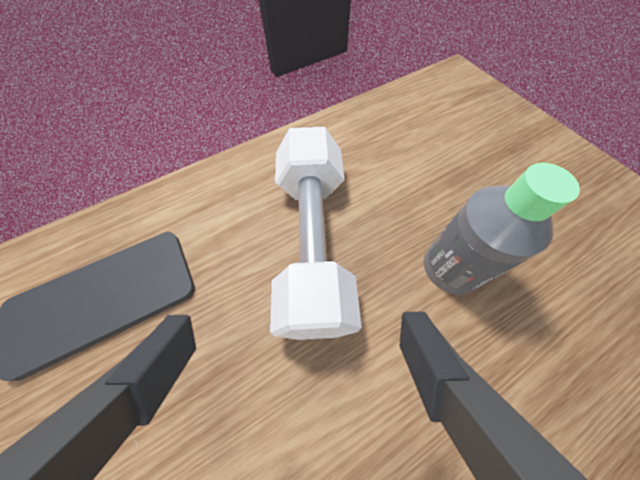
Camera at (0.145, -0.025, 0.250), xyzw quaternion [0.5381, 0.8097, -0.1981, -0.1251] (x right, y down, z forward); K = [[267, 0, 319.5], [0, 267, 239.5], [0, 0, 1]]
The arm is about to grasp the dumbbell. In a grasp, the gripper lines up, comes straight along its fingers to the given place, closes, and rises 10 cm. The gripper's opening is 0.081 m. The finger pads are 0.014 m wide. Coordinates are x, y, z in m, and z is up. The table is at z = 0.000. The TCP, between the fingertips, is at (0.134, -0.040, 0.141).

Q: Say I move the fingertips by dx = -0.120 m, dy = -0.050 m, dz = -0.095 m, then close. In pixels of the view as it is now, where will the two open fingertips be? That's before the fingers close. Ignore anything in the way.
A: (269, 201) and (355, 200)

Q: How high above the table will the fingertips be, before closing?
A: 0.046 m

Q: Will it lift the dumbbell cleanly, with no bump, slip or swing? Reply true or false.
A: false

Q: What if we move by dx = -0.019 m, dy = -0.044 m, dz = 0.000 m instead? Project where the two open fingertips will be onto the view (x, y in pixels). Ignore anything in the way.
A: (139, 252) and (317, 249)

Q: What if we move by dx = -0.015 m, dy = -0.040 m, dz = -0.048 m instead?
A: (188, 292) and (321, 291)

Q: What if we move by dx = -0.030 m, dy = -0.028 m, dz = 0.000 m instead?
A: (182, 244) and (358, 242)

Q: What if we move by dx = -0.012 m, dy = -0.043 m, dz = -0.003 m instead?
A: (134, 268) and (313, 266)
